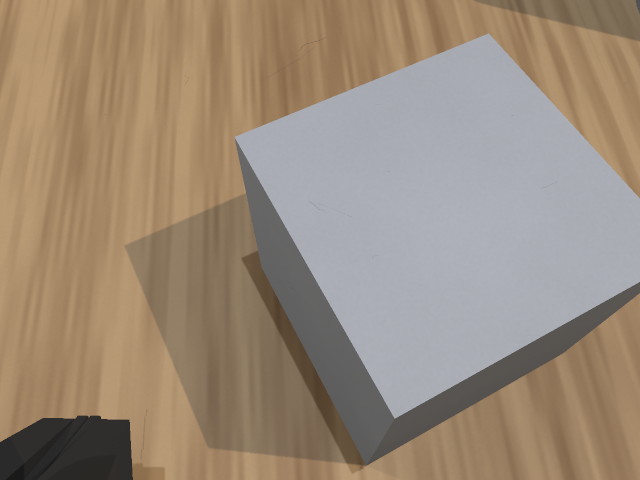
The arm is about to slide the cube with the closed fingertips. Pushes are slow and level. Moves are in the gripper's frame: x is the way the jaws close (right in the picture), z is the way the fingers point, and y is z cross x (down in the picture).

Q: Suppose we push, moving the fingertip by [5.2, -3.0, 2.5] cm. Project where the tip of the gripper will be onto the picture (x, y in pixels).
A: [376, 267]

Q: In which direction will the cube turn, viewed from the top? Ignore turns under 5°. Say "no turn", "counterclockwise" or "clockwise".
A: no turn

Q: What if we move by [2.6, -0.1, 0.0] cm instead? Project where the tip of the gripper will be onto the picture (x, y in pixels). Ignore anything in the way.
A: [234, 456]

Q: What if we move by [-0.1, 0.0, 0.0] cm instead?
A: [89, 457]

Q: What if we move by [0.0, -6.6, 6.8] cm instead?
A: [176, 97]
